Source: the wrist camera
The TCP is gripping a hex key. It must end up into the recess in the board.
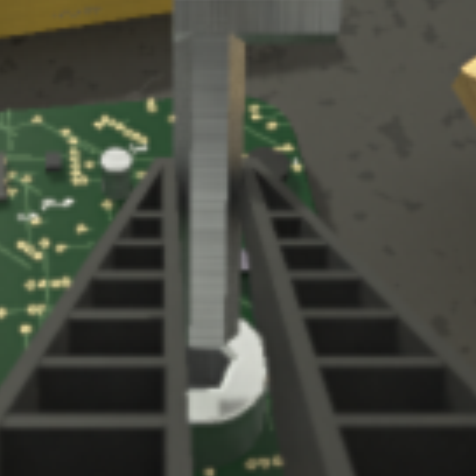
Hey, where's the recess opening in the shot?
[198, 361]
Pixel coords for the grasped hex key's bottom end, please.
[205, 337]
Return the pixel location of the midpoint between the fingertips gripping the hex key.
[206, 180]
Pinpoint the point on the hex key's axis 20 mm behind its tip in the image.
[207, 195]
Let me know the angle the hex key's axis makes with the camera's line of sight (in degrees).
64
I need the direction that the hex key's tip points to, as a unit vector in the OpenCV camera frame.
[0.00, 0.96, 0.29]
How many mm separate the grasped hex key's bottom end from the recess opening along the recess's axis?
6 mm
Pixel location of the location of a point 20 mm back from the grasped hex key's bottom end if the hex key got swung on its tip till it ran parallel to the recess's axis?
[209, 238]
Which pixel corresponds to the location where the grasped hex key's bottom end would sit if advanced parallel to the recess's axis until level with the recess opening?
[204, 363]
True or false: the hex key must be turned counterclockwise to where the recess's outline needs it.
True
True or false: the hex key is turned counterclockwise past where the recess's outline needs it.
False
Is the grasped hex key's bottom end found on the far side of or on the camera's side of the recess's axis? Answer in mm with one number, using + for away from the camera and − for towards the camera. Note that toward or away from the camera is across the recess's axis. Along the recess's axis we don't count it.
0
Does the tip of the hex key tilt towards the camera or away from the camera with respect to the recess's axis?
towards
